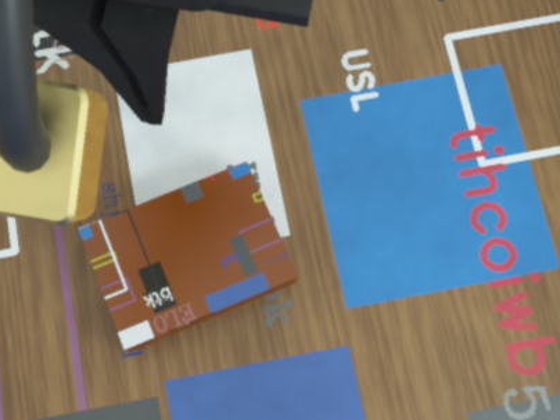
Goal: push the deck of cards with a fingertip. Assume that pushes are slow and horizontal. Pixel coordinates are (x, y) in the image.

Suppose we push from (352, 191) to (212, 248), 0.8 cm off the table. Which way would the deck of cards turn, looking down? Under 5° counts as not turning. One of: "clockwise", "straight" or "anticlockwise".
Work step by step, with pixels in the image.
In the image, it goes mostly left.
The center of mass is at (188, 256).
The push's line passes through the center of mass.
Pushing left, through the center of mass, slides it with almost no turn.
Answer: straight
